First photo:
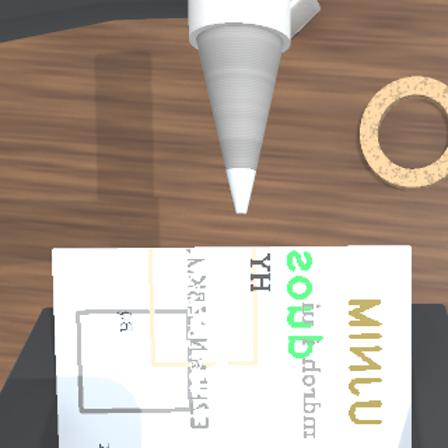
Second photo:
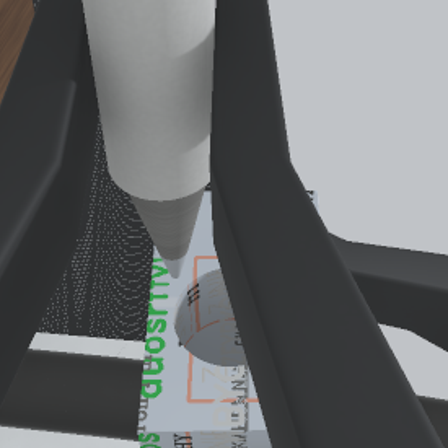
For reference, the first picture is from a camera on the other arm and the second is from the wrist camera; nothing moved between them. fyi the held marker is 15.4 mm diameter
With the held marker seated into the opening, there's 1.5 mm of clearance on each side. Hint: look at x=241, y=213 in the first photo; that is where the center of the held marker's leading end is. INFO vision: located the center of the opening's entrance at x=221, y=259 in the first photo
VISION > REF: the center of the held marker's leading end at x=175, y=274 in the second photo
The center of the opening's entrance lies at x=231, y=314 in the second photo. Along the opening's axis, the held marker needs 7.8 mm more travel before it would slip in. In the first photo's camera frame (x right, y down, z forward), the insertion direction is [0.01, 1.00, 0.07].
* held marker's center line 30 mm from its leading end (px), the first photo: x=239, y=14
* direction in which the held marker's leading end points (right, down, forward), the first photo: [0.00, 1.00, 0.07]
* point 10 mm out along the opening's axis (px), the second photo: x=230, y=276
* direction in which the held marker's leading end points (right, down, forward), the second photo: [-0.01, 0.75, 0.66]
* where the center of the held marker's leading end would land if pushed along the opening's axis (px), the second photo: x=178, y=304
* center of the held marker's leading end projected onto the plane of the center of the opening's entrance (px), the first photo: x=242, y=264
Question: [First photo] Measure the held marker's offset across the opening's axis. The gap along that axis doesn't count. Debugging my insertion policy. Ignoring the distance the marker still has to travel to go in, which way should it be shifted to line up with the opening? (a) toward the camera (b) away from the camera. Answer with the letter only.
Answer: a
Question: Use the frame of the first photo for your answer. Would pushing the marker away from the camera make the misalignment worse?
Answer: Yes
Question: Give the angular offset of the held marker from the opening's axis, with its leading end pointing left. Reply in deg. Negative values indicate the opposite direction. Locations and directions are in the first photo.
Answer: 1
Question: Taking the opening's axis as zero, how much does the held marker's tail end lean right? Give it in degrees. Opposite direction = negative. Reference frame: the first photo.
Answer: 1
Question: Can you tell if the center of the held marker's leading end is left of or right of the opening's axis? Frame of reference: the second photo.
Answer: left
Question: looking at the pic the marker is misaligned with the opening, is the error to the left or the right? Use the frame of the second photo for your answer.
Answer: to the left
